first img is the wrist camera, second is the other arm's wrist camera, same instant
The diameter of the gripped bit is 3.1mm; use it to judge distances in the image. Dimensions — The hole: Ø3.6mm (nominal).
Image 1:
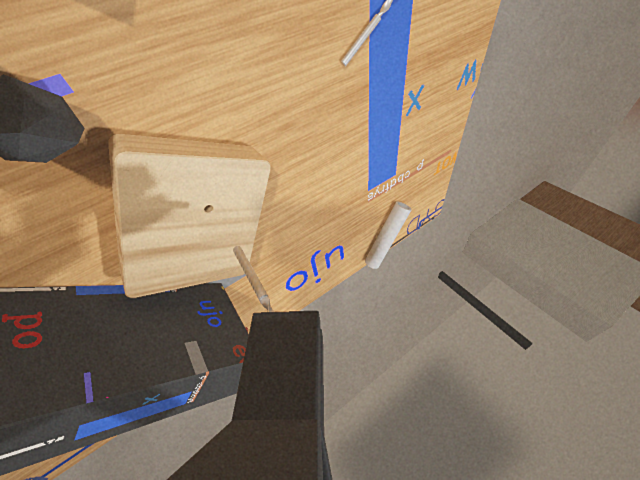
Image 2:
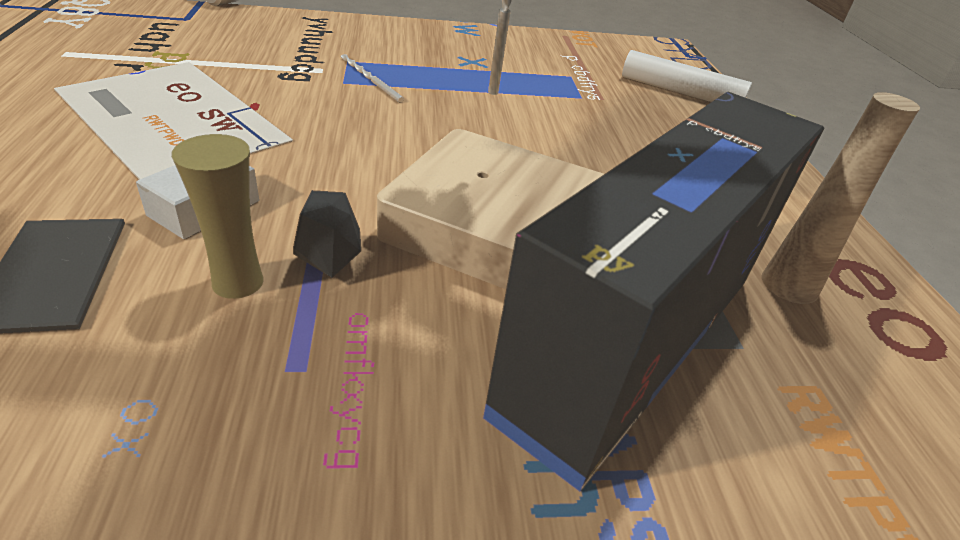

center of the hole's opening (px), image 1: [208, 209]
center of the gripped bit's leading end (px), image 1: [236, 248]
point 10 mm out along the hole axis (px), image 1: [217, 222]
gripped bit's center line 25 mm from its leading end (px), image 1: [265, 300]
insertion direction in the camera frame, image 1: [-0.56, -0.59, 0.58]
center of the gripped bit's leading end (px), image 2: [493, 93]
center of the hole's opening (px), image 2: [483, 174]
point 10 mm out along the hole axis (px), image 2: [486, 146]
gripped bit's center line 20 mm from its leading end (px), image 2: [502, 24]
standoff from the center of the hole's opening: 27.3 mm
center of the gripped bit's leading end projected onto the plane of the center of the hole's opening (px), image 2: [483, 173]
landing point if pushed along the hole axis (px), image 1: [210, 208]

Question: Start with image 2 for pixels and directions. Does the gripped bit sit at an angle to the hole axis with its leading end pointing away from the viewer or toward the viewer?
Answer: away

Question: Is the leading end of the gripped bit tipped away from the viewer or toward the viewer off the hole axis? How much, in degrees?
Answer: away, 3 degrees

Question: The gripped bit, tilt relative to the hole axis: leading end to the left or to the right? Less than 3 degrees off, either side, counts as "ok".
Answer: ok
